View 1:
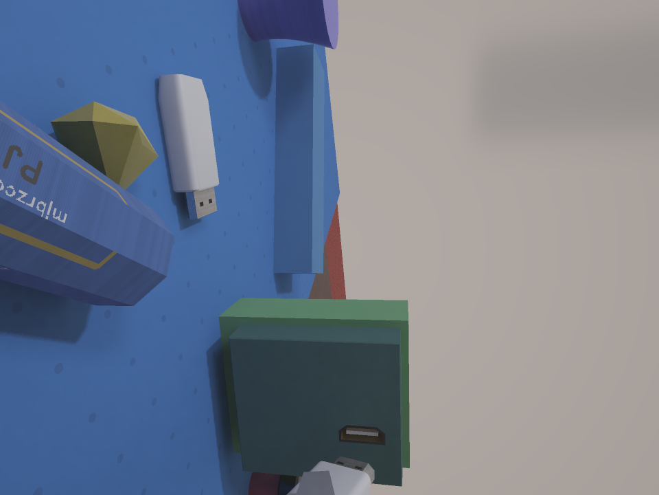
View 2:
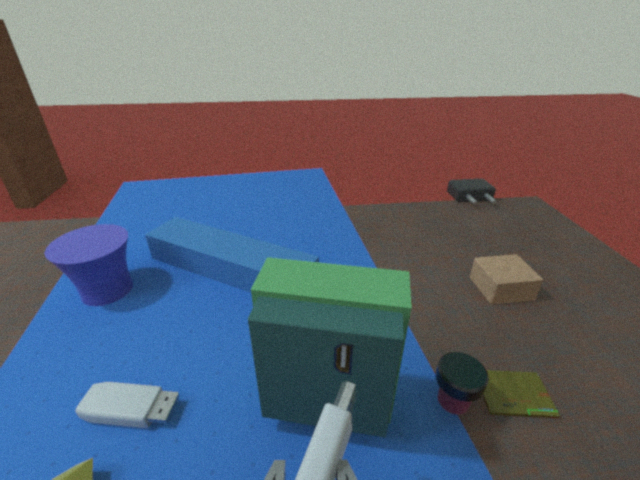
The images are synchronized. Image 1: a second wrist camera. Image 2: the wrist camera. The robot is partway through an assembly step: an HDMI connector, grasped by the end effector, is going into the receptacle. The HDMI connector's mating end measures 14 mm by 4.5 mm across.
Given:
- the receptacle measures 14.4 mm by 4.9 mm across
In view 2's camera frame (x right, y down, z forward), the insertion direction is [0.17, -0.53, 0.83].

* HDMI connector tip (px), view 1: [354, 466]
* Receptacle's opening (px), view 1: [361, 434]
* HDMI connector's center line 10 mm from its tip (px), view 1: [342, 481]
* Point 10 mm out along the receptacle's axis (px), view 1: [358, 455]
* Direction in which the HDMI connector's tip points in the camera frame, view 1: [0.42, 0.04, 0.91]
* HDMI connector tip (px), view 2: [349, 390]
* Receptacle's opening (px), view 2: [343, 358]
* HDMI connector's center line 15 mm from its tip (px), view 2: [332, 435]
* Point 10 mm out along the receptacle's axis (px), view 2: [339, 382]
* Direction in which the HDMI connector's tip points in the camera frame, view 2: [0.39, -0.68, 0.62]
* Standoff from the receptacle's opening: 11 mm
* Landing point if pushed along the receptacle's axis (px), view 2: [352, 362]
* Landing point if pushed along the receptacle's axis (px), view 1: [357, 442]
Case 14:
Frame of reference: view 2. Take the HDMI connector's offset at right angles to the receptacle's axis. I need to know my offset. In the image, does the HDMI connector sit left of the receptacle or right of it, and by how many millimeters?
Right of it, 3 mm
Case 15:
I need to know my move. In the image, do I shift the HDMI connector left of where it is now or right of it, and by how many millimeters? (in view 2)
Left of it, 3 mm
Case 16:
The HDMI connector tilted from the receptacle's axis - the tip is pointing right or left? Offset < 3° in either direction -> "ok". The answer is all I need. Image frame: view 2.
Right
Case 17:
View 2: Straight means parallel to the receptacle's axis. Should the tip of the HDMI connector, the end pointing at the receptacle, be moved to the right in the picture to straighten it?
No
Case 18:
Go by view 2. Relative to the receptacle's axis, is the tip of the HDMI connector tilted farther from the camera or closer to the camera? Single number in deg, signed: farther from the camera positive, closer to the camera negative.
-15
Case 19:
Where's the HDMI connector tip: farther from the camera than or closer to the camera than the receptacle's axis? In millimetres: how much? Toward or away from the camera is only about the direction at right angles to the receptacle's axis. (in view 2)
1 mm farther
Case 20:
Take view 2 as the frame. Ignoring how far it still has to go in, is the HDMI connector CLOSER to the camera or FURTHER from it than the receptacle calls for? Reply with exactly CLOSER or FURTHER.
FURTHER
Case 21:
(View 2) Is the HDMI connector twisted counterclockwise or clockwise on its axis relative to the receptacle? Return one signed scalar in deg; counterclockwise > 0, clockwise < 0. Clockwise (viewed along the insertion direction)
0
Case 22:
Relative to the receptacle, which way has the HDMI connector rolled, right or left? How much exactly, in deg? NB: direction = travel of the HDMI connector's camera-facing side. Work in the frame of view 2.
0°
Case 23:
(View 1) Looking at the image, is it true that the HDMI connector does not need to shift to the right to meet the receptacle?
No
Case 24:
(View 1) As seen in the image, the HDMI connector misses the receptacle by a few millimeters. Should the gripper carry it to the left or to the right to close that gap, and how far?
To the right, 1 mm
